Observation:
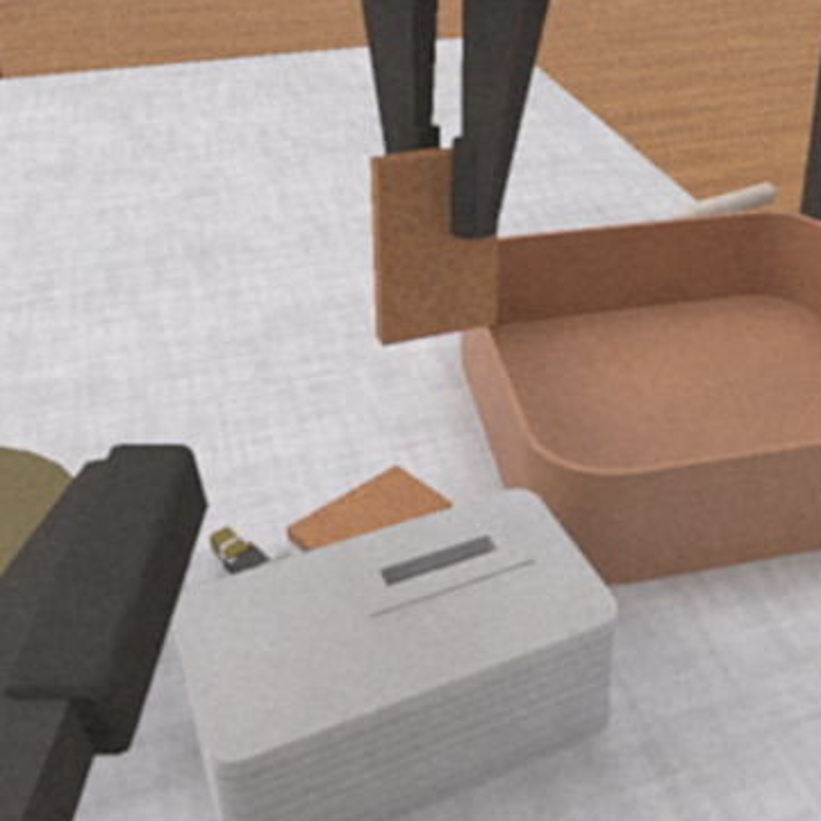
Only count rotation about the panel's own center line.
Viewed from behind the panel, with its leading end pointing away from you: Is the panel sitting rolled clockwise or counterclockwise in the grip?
clockwise

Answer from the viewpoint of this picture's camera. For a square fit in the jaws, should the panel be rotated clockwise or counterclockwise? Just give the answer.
counterclockwise

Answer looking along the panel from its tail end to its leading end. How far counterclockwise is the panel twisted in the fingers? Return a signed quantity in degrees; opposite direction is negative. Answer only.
-28

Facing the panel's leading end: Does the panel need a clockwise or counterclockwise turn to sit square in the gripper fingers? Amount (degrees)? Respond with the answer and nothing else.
clockwise, 28°
